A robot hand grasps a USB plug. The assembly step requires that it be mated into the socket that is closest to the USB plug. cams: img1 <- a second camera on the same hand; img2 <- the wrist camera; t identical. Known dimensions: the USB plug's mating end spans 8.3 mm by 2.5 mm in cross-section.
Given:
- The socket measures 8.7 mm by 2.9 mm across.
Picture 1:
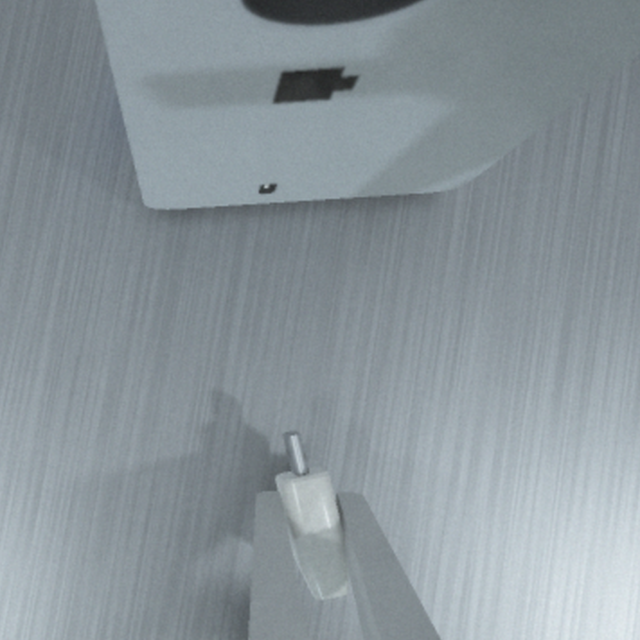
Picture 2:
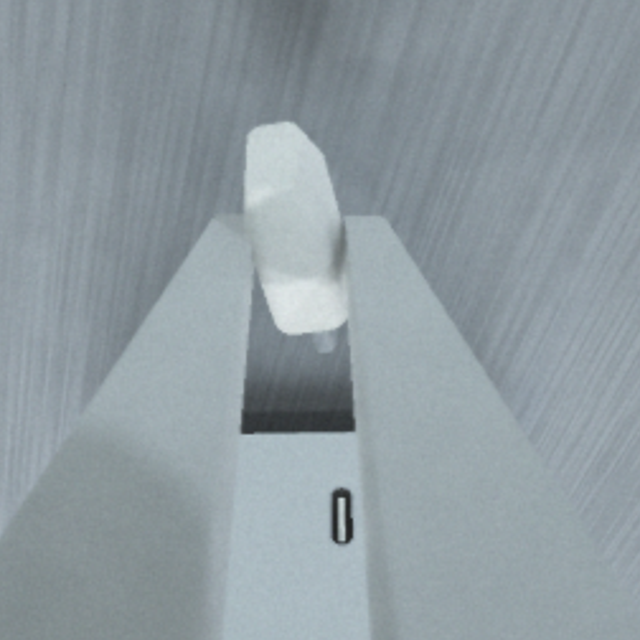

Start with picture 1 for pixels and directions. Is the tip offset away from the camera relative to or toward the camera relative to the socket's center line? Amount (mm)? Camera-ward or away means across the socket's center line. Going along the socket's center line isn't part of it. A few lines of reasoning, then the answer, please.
Picture 1: tip at (290, 432), socket at (267, 188)
Picture 2: tip at (325, 325), socket at (341, 516)
Let g be the gap along the axis, d the offset away from picture 1's camera, and s the offset to the right in picture 1
s ≈ 1.0 mm
In picture 1 it looks 42.2 mm out along the axis: 0.98 g + 0.21 d = 42.2
In picture 2 it looks 20.7 mm out along the axis: 0.51 g + 0.86 d - 0.07 s = 20.7
Solving: g = 43.4 mm, d = -1.6 mm
Answer: toward, 1.6 mm

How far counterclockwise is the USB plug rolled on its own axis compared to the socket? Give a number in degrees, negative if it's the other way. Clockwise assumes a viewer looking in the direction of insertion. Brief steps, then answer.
Across its tip, its midline runs from (283, 434) to (298, 431)
Matched to the socket, that would run from (283, 434) to (298, 431)
So it's rolled about 0°
Answer: 0

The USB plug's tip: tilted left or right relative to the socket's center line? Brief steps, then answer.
Tip at (290, 432)
20 mm back along its center line: (318, 549)
If it were straight, that would be at (299, 551)
The difference has a component of 19.4 px right
At about 6.02 px/mm, that's 19.4 / 6.02 = 3.2 mm
Its rear end leans asin(3.2 / 20) = 9° that way, so its tip points left
Answer: left
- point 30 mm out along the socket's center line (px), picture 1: (279, 354)
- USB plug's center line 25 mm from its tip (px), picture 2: (277, 170)
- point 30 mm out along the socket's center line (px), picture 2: (335, 383)
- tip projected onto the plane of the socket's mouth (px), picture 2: (335, 529)
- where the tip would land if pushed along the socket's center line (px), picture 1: (273, 186)

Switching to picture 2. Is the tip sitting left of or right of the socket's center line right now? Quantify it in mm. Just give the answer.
left, 0.9 mm

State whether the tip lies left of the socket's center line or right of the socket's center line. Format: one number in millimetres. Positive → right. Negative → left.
-0.9

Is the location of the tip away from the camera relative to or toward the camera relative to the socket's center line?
toward

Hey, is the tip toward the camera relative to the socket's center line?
yes

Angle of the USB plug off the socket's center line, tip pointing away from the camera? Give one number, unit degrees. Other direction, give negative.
0
